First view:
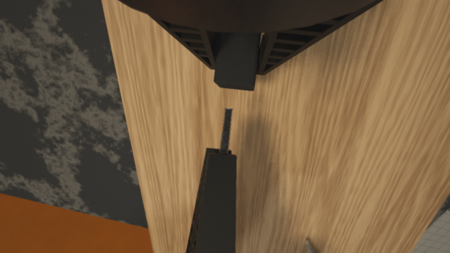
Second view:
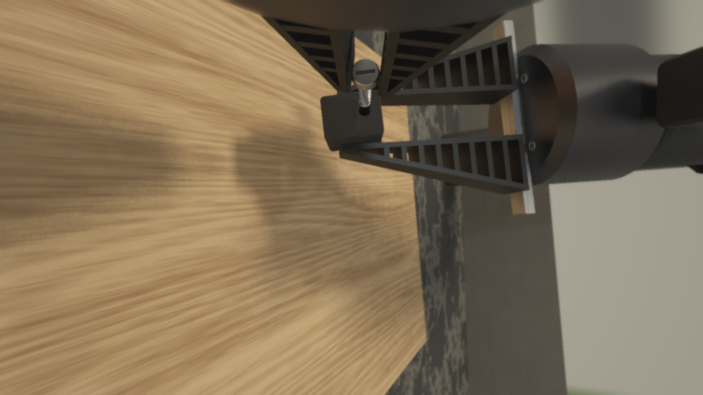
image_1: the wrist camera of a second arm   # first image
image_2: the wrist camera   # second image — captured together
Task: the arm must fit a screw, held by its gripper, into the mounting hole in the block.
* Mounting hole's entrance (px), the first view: (231, 85)
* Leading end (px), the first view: (228, 108)
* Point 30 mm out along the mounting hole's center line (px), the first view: (224, 143)
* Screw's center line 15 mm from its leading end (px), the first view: (225, 137)
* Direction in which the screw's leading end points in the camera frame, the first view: [0.12, -0.99, -0.06]
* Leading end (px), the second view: (364, 101)
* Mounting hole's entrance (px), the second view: (364, 109)
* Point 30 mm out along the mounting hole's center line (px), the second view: (365, 85)
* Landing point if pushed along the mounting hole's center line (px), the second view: (364, 109)
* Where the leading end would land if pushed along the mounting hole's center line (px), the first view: (231, 85)
